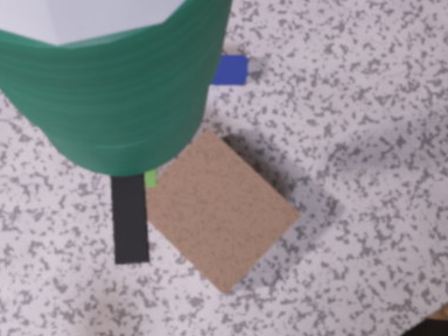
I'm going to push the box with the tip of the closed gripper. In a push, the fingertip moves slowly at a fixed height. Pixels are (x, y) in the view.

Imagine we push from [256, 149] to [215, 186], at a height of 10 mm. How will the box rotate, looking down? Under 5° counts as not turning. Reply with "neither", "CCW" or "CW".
CCW
